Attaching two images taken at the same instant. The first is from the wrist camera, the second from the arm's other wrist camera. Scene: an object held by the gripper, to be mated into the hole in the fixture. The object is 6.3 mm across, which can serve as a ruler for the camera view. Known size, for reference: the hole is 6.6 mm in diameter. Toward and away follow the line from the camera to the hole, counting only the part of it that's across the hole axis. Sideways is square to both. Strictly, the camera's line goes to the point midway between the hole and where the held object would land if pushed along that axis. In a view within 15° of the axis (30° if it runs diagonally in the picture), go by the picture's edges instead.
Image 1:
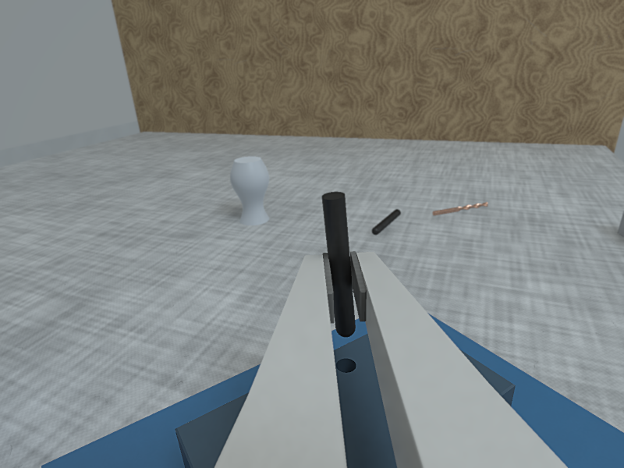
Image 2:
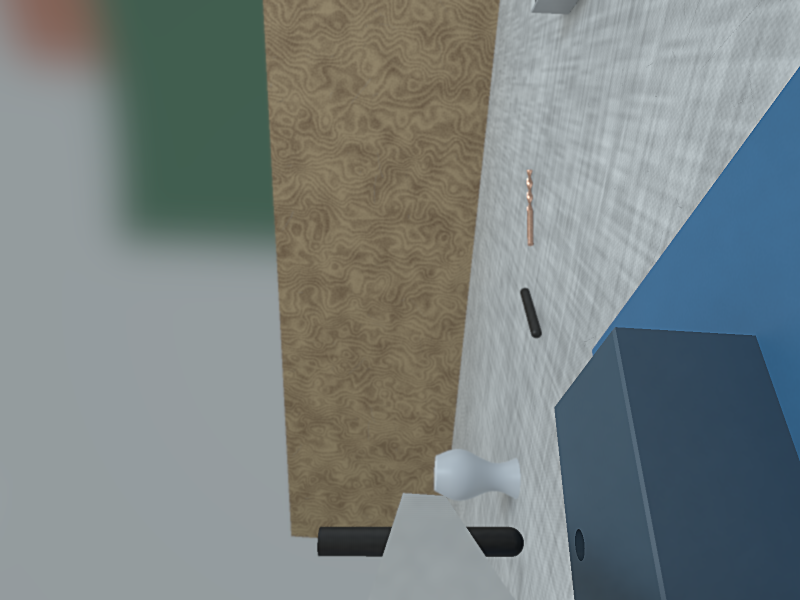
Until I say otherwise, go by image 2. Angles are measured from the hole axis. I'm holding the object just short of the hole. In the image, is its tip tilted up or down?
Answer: Up
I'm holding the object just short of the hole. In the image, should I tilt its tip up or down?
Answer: Down
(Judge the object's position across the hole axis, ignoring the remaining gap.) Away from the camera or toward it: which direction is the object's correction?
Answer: Away from the camera.
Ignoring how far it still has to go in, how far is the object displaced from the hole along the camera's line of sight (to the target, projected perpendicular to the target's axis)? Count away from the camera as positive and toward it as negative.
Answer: -1 mm
